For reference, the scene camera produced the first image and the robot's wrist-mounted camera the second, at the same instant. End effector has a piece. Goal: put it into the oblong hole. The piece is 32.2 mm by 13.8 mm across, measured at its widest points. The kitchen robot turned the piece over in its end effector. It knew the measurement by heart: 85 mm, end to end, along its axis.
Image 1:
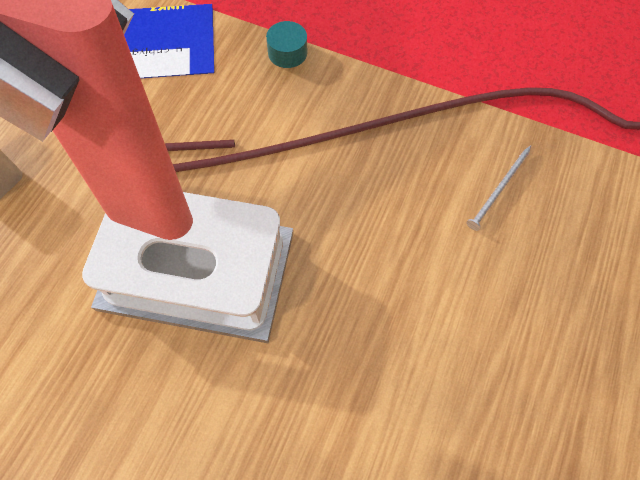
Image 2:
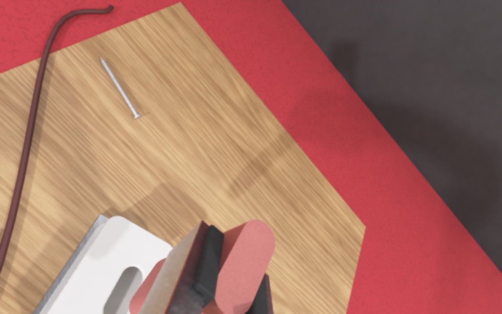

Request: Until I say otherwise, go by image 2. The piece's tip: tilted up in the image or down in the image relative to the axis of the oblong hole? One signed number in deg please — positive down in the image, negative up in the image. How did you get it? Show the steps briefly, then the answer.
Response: Tip at [154, 288]
50 mm back along its center line: [198, 276]
If it were straight, that would be at [207, 280]
The difference has a component of 4.8 px up in the image
At about 2.69 px/mm, that's 4.8 / 2.69 = 1.8 mm
Its rear end leans asin(1.8 / 50) = 2° that way, so its tip points down in the image
=> 2
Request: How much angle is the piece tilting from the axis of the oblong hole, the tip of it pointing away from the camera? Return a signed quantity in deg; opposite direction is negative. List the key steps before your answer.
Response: If it were straight, the piece would be seen about 24° from end-on
It's seen about 19° from end-on
Its rear end leans 24 - 19 = 5° towards the camera, so its tip points away from the camera
=> 5
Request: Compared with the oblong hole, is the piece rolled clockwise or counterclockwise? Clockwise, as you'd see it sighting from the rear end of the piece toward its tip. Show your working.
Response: Across its tip, its midline runs from [144, 280] to [165, 296]
Matched to the oblong hole, that would run from [142, 282] to [166, 293]
So it's rolled about 10° clockwise
=> clockwise
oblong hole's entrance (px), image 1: [177, 259]
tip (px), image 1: [149, 214]
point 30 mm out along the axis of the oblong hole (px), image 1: [158, 228]
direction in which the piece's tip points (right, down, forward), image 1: [-0.02, 0.48, 0.87]
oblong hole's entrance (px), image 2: [125, 292]
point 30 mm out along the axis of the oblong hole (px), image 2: [144, 289]
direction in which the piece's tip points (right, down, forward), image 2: [-0.56, 0.40, 0.72]
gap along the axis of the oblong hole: 42.3 mm
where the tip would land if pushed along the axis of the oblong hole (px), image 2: [125, 292]
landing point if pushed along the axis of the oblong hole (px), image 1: [177, 259]
